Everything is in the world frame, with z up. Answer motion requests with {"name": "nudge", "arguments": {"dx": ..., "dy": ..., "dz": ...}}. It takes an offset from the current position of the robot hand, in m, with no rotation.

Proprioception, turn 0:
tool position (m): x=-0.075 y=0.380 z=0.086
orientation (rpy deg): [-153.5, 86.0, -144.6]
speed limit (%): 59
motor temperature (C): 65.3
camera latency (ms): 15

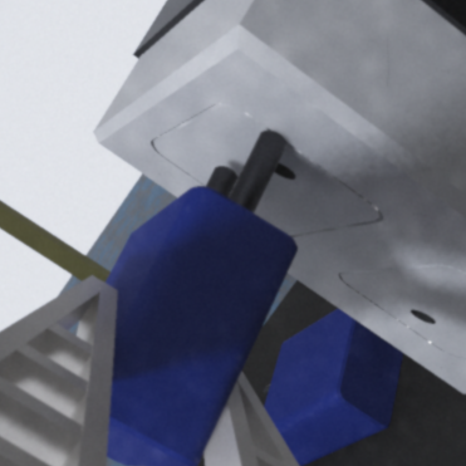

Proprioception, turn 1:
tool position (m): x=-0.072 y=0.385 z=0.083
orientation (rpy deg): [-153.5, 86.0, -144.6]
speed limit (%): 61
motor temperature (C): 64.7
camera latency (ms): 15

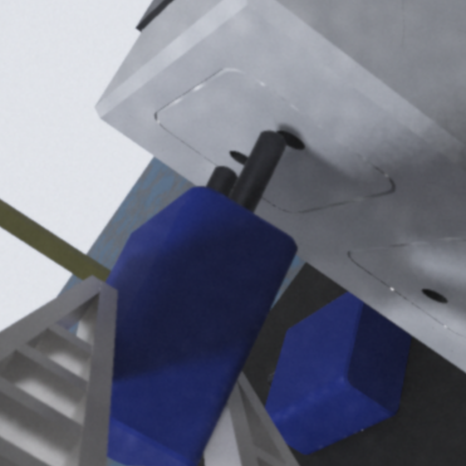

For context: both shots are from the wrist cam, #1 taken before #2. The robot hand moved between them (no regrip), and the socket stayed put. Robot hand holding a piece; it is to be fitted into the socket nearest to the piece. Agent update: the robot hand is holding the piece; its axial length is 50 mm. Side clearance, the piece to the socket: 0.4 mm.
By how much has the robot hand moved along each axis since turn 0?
x=0.003 y=0.005 z=-0.003
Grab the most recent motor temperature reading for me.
64.7 C
